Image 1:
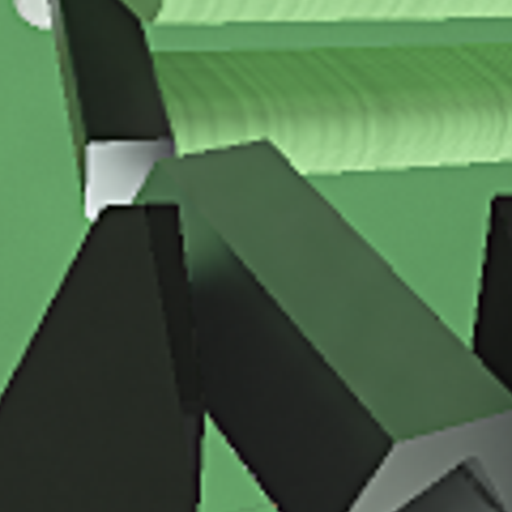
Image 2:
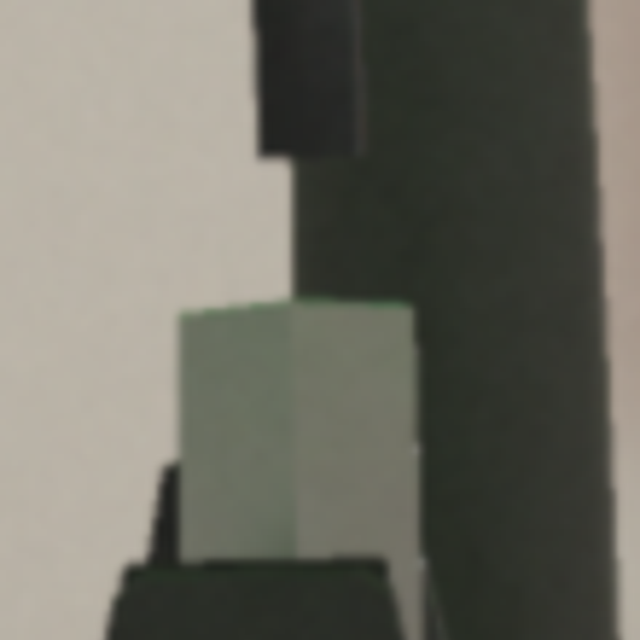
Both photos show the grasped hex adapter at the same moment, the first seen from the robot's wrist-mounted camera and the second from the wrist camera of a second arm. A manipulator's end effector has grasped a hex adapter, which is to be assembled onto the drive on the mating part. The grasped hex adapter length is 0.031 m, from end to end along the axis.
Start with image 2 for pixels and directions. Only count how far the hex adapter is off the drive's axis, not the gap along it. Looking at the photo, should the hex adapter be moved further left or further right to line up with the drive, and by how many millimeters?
Further right, 1.2 mm

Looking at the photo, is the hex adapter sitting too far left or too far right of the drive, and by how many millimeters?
Too far left, 1.2 mm

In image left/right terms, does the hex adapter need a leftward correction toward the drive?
No

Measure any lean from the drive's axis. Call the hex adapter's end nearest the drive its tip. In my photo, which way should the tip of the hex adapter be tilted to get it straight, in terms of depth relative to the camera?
Toward the camera

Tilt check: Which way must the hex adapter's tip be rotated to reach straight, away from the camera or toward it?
The tip must be rotated 16° toward the camera.

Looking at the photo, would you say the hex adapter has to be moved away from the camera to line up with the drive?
Yes
